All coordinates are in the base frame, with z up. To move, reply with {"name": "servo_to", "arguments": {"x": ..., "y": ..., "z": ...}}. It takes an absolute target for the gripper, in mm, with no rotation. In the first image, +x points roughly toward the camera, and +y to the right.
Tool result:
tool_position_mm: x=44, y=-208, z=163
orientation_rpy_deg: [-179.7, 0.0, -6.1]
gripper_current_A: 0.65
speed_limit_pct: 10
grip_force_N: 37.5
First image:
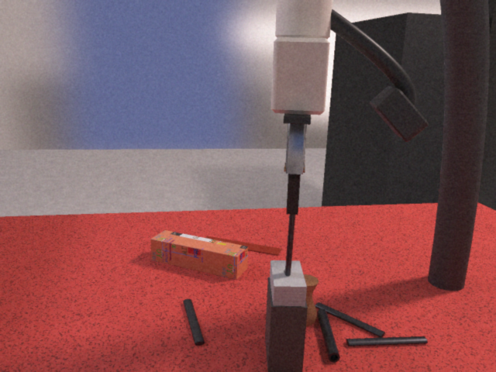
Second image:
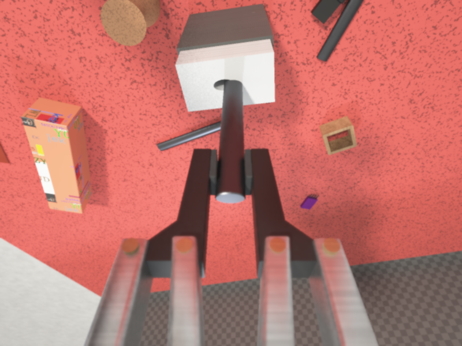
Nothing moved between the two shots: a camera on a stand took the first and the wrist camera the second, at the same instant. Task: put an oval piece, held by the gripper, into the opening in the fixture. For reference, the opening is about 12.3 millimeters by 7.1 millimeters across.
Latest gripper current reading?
0.65 A

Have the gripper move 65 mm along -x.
{"name": "servo_to", "arguments": {"x": -21, "y": -208, "z": 163}}
